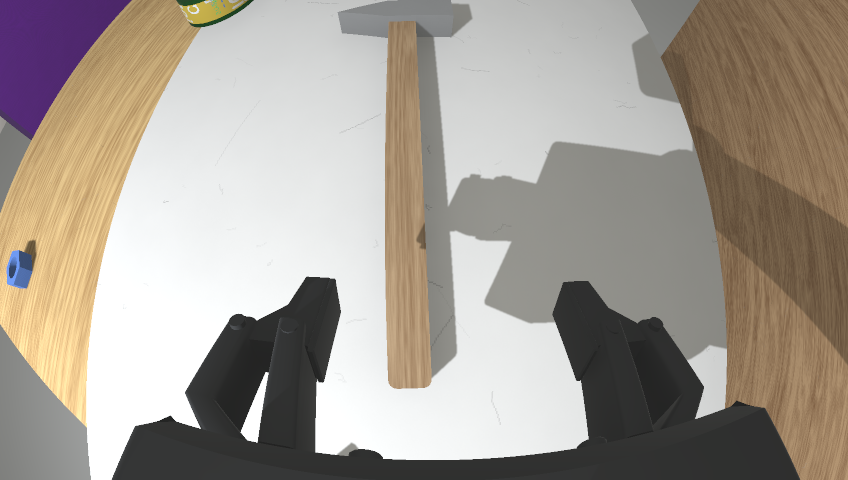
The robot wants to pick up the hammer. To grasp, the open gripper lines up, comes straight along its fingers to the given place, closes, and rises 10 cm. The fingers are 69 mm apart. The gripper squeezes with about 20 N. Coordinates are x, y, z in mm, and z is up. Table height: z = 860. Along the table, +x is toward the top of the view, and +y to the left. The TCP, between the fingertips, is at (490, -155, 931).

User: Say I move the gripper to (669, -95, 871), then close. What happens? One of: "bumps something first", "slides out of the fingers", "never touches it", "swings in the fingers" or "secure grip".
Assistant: bumps something first

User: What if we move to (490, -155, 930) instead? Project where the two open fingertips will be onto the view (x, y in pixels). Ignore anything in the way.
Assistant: (339, 296) and (555, 298)

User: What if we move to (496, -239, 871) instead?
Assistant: (537, 299) and (647, 295)
